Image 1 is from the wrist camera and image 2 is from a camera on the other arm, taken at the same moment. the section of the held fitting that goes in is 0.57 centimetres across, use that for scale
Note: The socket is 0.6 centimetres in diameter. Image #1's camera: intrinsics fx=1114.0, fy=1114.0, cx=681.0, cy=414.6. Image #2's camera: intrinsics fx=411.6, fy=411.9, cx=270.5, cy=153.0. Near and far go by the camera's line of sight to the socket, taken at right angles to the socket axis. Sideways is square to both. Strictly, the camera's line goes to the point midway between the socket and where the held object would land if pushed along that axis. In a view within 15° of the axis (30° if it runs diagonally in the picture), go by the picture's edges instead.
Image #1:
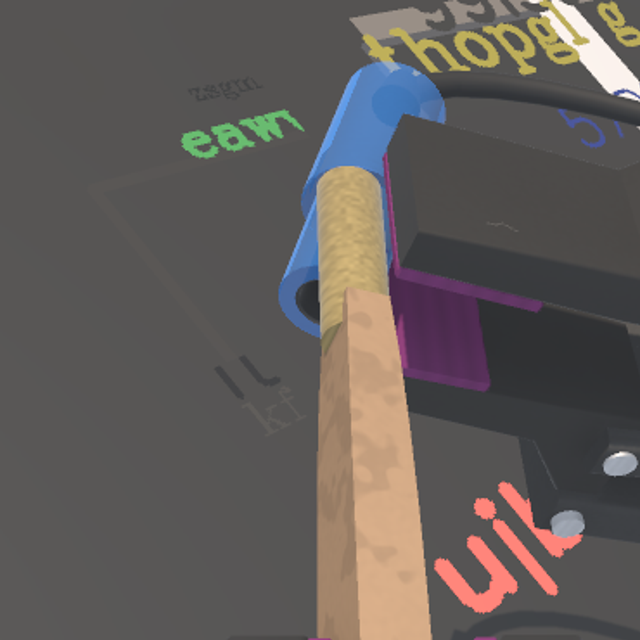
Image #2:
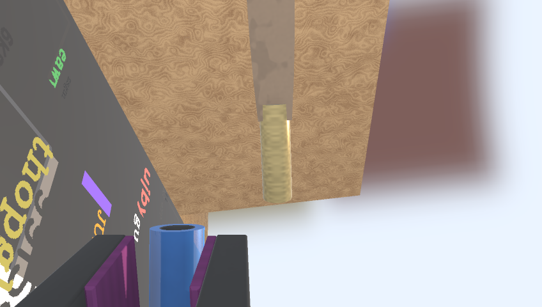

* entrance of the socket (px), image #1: (327, 303)
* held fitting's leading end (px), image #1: (349, 188)
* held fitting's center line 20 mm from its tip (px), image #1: (357, 356)
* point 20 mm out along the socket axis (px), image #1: (279, 440)
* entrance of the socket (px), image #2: (177, 227)
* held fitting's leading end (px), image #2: (277, 198)
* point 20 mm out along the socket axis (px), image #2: (178, 120)
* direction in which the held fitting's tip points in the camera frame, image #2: [0.04, 0.97, 0.23]
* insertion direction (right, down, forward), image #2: [0.00, 1.00, -0.03]
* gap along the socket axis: 5.2 mm
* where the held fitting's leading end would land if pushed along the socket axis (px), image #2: (277, 225)
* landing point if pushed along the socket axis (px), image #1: (360, 157)

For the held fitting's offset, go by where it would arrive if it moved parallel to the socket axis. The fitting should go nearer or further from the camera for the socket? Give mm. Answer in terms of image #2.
Nearer, 1.1 mm.

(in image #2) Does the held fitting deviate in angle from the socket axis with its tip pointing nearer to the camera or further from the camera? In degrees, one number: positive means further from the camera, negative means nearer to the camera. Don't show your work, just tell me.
15

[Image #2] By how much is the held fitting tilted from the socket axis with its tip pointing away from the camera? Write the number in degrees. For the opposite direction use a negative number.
15

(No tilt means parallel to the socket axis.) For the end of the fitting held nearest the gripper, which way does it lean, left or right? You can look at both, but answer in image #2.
left

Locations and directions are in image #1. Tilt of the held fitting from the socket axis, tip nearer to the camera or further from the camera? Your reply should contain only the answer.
nearer

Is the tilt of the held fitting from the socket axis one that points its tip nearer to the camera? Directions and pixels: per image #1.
yes
